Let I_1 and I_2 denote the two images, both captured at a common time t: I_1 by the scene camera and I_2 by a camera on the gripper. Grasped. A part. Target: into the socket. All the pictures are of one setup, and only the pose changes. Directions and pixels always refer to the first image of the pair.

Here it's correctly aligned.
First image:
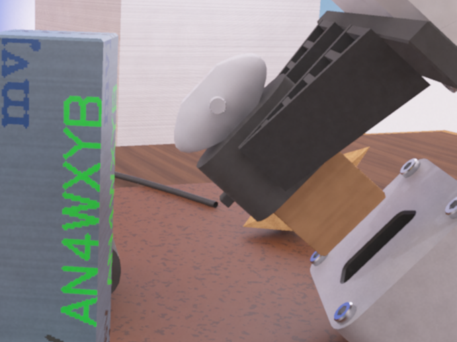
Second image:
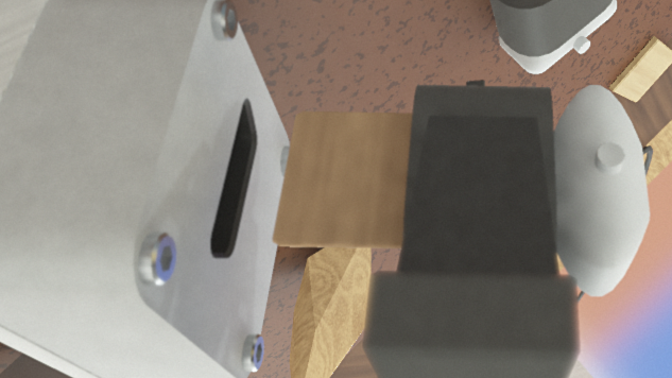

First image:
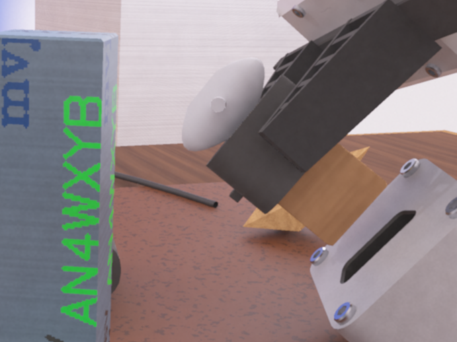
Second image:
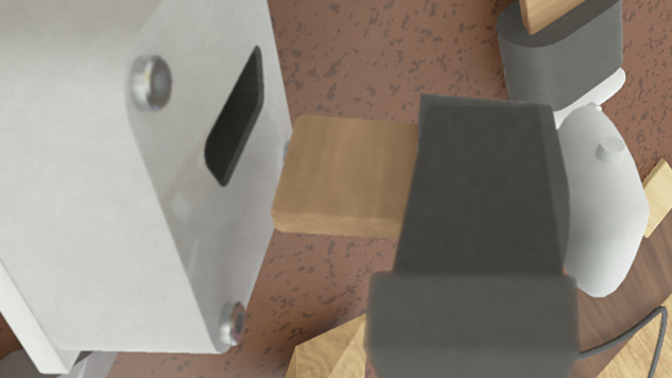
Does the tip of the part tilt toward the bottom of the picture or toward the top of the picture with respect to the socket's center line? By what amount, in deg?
3.2° up

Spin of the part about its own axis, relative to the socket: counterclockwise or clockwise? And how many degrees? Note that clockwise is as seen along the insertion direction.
1.1° clockwise

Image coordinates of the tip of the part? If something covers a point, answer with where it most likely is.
(358, 214)

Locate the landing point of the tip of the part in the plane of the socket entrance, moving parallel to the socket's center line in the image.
(374, 227)

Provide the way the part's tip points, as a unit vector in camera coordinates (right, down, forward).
[0.77, 0.64, -0.07]

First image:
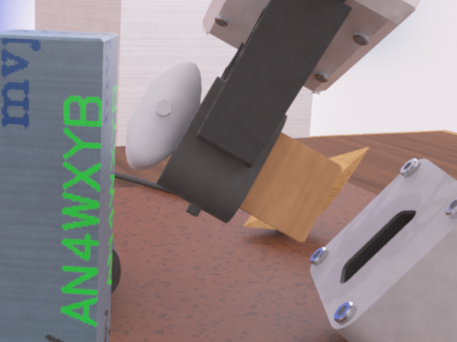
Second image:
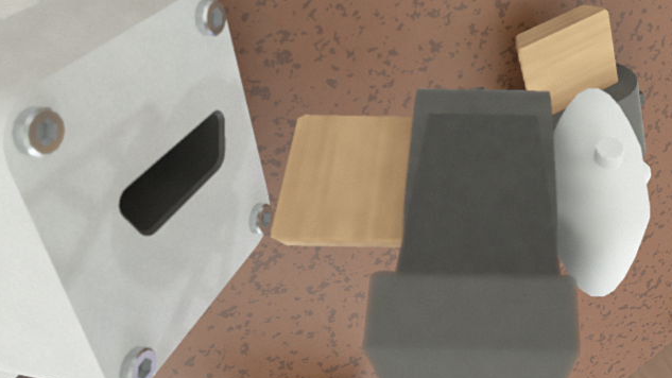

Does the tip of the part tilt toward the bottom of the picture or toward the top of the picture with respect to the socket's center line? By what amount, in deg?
12.8° up

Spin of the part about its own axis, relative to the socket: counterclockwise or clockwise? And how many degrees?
20.1° counterclockwise

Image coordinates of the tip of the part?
(320, 205)

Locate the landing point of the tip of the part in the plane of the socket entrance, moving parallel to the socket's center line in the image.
(367, 248)

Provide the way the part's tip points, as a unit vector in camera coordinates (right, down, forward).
[0.87, 0.49, -0.03]

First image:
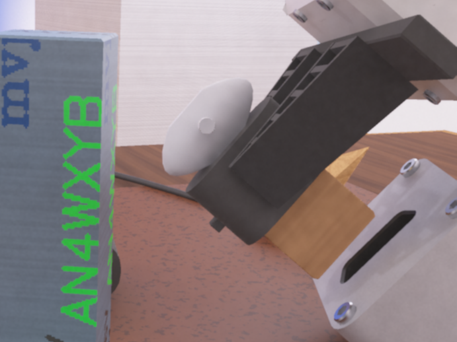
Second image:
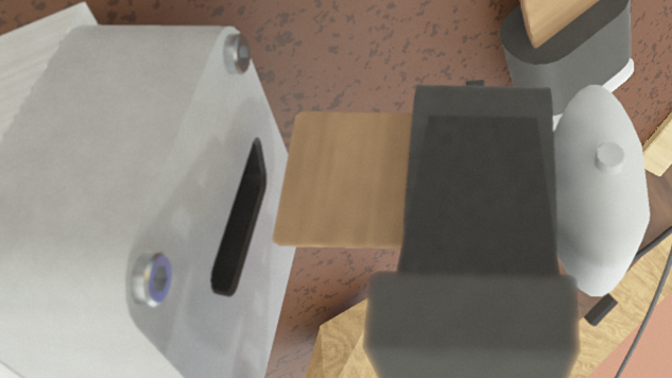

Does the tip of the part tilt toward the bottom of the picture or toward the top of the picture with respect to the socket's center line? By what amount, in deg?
1.2° up

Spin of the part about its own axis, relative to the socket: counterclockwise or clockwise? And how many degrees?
7.7° counterclockwise

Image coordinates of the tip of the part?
(343, 245)

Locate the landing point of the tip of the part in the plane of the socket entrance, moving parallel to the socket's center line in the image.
(361, 261)

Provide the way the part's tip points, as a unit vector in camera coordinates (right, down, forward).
[0.76, 0.65, 0.03]
